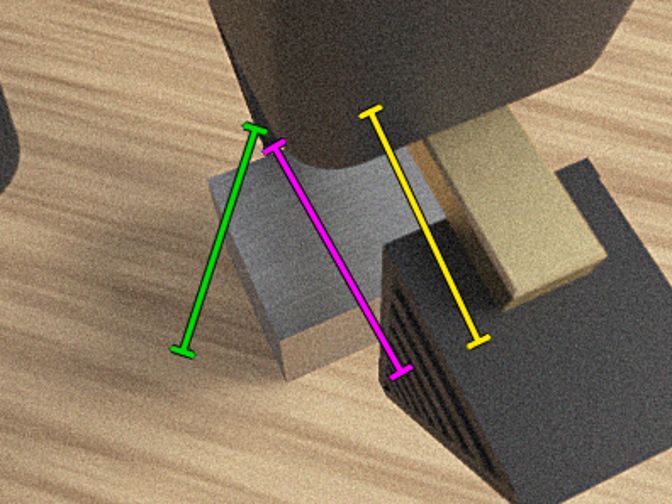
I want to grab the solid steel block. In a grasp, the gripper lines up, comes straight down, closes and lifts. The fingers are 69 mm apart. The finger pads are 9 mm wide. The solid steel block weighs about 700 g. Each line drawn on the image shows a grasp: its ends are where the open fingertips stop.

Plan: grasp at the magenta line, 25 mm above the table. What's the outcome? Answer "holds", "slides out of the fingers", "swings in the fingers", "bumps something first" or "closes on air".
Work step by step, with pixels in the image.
Open fingertips: [274, 146] and [401, 372]
Way in: clear.
The fingers overlap it by 21 mm from their tips.
Width at the pads: 42 mm
Once gripped, the pads press on it head-on.
Weight: about 700 g
Center of mass: [333, 254], 1 mm horizontally from the middle of where it's gripped
The pads can hold that.
Answer: holds
